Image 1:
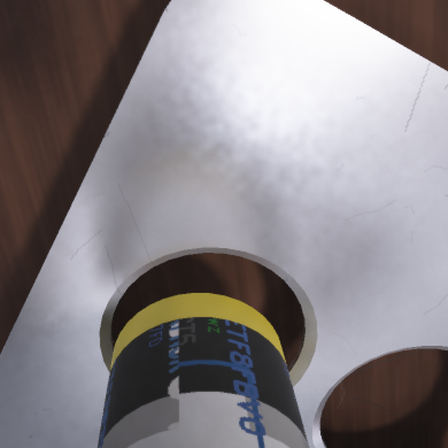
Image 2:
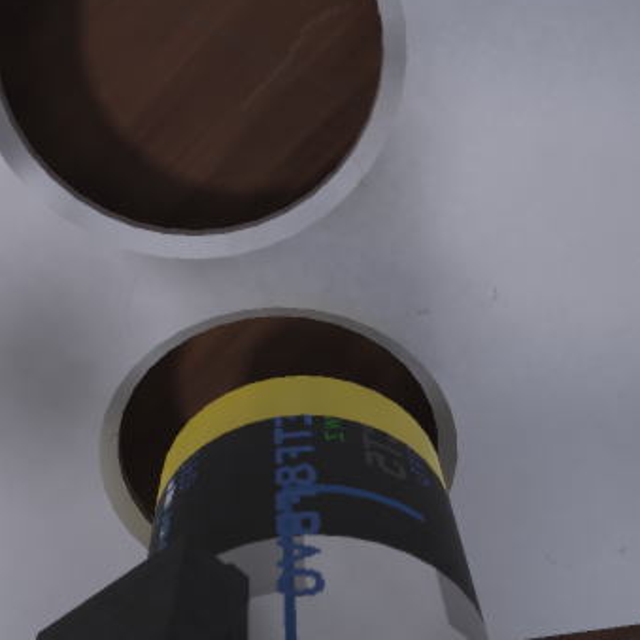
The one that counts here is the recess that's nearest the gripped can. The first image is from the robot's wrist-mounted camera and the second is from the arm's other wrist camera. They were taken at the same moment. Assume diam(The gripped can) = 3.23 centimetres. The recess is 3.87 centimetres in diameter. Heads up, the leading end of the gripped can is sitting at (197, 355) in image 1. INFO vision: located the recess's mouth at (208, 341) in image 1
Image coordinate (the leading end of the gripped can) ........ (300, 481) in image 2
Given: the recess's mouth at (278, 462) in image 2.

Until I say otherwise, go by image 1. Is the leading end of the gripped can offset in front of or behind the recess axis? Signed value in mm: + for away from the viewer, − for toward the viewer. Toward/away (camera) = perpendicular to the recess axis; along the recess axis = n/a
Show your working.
Image 1: leading end at (197, 355), recess at (208, 341)
Image 2: leading end at (300, 481), recess at (278, 462)
Let g be the gap along the axis, d the offset away from image 1's camera, and s the offset to the right in image 1
s ≈ -2.3 mm
In image 1 it looks 2.5 mm out along the axis: 0.66 g + 0.75 d + 0.01 s = 2.5
In image 2 it looks 2.1 mm out along the axis: 0.66 g - 0.48 d - 0.58 s = 2.1
Solving: g = 2.2 mm, d = 1.4 mm
Answer: 1.4

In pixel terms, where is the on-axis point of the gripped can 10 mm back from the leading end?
(199, 397)

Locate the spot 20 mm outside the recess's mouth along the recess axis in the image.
(215, 429)

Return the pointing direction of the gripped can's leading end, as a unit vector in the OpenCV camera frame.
[-0.01, -0.38, 0.93]

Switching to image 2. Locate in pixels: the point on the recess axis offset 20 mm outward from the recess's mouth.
(281, 606)

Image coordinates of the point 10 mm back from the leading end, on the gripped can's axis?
(304, 548)

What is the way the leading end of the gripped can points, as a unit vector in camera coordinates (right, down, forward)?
[0.00, -0.37, 0.93]

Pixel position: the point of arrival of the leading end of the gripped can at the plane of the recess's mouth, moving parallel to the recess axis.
(299, 468)

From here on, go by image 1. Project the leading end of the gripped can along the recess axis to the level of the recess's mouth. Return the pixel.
(196, 347)

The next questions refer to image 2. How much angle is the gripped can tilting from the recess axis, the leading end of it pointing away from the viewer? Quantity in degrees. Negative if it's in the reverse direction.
0
